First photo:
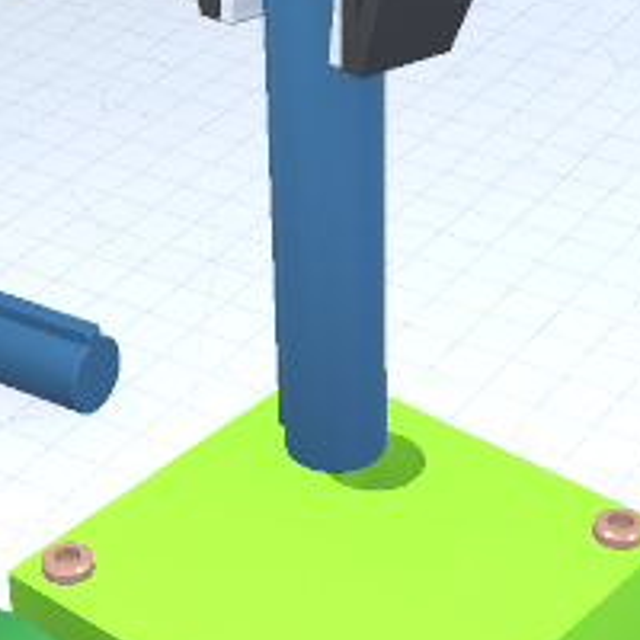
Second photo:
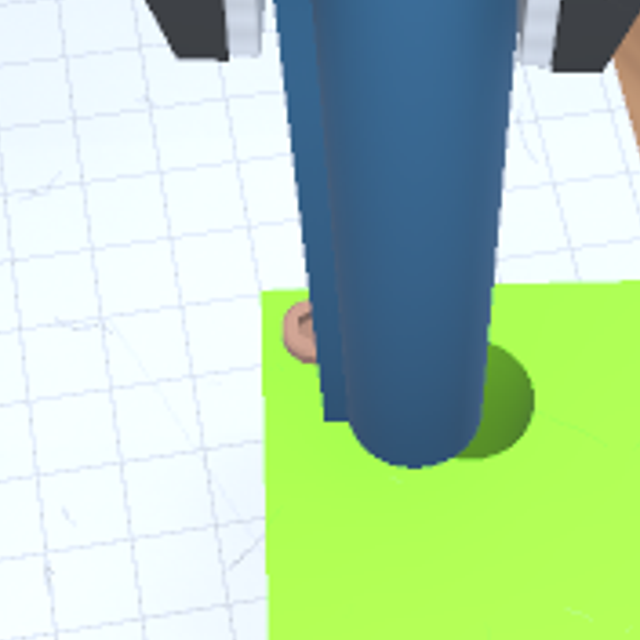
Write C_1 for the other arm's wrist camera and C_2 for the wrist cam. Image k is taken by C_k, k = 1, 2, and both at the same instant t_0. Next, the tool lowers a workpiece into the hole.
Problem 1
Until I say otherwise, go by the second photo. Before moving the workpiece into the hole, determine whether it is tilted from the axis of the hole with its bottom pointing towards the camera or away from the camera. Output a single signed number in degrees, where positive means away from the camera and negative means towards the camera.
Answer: -0.3
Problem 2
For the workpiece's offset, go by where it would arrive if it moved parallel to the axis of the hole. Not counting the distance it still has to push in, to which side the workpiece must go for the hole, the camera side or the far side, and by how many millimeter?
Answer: To the far side, 2.2 mm.
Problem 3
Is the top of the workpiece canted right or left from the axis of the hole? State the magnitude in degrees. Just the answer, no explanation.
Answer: Left, 2.6 degrees
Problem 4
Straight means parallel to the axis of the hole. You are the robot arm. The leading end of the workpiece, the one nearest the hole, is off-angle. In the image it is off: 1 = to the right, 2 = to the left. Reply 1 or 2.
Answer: 1
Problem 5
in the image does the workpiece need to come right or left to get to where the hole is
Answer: right
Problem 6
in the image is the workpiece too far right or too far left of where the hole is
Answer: too far left
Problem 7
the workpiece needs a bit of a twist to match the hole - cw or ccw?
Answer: ccw
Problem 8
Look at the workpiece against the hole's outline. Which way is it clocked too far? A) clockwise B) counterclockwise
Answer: A
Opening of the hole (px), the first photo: (373, 460)
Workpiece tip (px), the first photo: (335, 445)
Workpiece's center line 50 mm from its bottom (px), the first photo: (328, 107)
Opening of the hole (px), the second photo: (467, 398)
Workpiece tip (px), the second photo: (414, 408)
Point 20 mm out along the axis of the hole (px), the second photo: (484, 296)
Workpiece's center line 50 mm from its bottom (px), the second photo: (415, 82)
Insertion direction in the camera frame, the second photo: [-0.03, 0.35, 0.94]
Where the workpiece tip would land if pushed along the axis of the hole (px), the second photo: (414, 410)
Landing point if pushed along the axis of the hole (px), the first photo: (335, 448)
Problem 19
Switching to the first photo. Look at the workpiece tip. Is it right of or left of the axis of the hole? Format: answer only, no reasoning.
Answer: Left
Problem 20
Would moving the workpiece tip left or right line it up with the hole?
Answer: Right
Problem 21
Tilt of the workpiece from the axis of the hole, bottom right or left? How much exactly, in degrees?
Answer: Right, 1.5 degrees
